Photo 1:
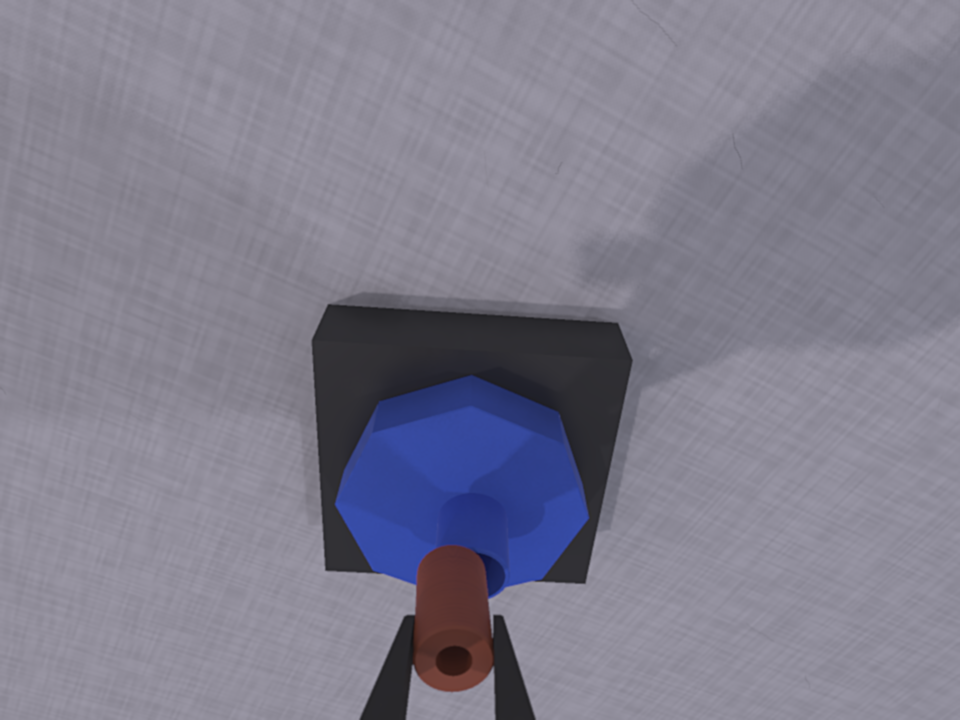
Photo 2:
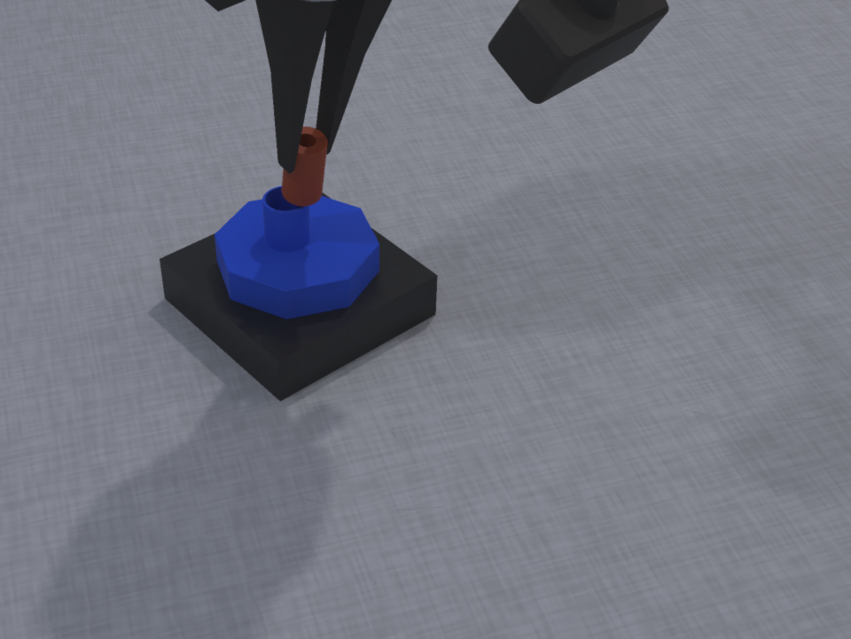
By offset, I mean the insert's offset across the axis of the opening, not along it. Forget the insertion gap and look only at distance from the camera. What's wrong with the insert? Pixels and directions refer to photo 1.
Too close to the camera.
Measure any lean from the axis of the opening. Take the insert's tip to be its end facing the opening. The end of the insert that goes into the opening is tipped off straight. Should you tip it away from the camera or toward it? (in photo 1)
toward
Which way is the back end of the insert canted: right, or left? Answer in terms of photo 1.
It's canted right.
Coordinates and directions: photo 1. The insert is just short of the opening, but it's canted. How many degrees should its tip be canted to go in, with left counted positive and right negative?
-3.0°
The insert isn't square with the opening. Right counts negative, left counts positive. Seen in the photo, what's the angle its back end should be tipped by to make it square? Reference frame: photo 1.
3.0°
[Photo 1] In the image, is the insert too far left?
Yes
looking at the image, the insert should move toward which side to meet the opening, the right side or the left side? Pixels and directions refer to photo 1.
the right side
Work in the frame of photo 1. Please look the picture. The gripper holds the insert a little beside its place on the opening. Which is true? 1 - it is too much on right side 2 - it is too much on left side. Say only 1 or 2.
2
